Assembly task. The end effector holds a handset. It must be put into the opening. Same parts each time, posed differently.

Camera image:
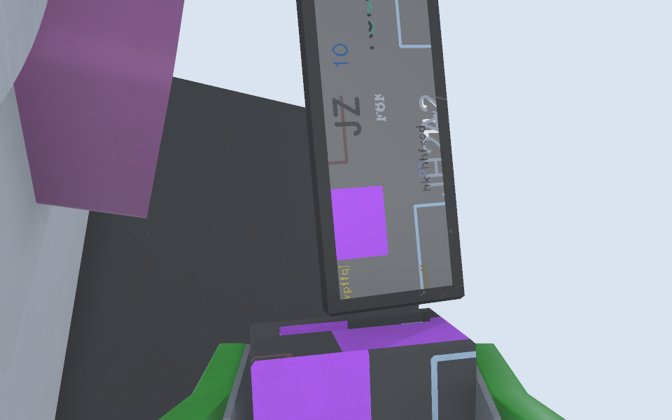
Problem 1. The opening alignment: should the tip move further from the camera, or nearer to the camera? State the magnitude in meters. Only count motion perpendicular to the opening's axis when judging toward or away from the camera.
Nearer, 0.0060 m

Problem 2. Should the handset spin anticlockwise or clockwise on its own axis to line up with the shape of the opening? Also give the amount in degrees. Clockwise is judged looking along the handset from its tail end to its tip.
Clockwise, 4°

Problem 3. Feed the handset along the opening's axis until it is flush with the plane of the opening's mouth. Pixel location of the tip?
[395, 316]

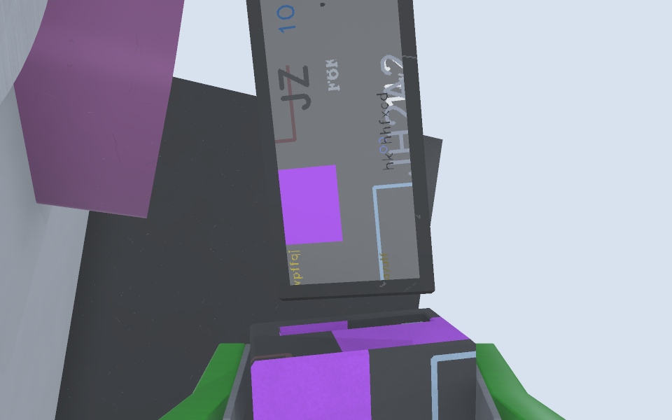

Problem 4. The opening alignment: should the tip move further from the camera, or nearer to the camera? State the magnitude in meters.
Further, 0.0076 m

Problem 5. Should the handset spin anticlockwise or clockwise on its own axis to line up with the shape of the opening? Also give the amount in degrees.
Anticlockwise, 19°

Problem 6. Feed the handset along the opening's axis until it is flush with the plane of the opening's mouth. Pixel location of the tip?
[358, 330]

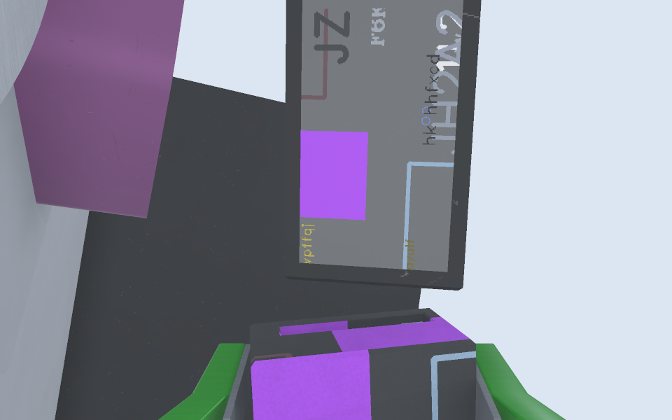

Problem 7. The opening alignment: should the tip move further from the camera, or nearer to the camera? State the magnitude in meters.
Further, 0.0242 m

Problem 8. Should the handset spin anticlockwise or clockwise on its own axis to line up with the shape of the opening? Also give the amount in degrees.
Anticlockwise, 19°

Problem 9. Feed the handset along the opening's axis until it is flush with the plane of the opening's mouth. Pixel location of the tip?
[374, 350]

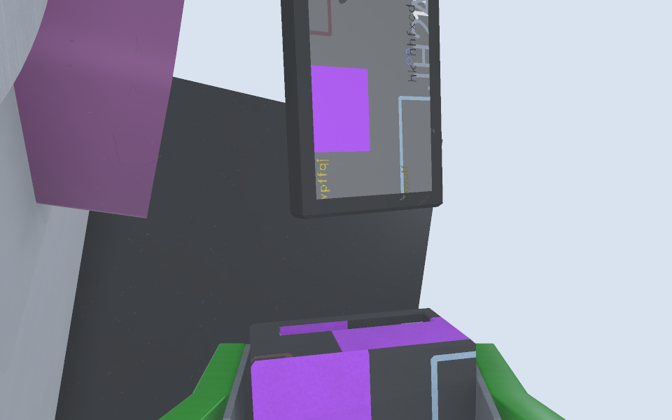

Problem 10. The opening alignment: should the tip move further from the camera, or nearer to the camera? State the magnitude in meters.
Further, 0.0123 m

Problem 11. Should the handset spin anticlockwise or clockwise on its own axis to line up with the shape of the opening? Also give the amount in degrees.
Clockwise, 18°

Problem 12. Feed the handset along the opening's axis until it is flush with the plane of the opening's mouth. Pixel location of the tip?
[374, 335]

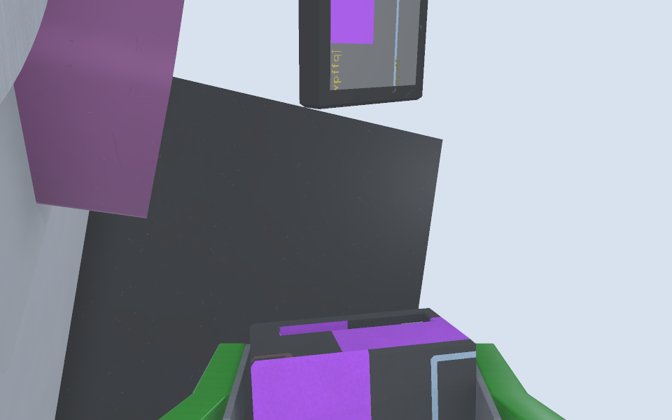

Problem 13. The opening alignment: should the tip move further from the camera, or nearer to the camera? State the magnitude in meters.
Nearer, 0.0004 m

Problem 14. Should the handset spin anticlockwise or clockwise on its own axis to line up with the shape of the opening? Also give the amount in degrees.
Clockwise, 34°

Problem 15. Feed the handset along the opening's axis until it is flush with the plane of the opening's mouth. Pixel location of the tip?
[372, 322]

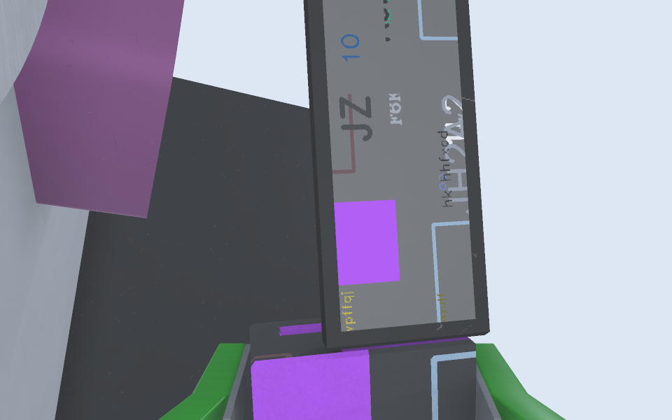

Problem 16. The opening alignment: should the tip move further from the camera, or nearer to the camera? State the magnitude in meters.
Further, 0.0182 m

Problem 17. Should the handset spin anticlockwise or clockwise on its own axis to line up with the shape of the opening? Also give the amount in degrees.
0°

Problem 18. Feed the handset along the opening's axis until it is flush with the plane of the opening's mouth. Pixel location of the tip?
[406, 342]
